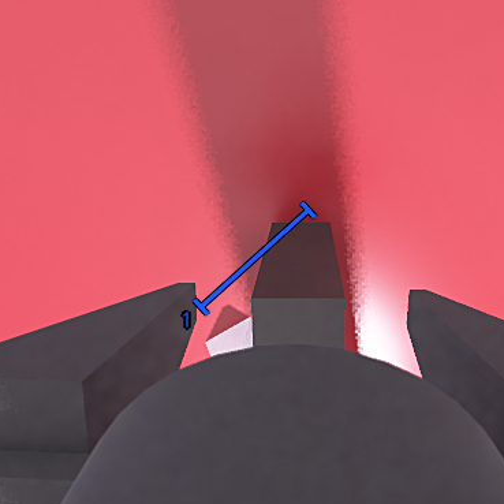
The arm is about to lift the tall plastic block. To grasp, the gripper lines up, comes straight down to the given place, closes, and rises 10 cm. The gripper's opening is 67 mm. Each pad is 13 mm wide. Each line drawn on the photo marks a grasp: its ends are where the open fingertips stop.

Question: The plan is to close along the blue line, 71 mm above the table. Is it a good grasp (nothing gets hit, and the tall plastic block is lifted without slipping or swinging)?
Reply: No
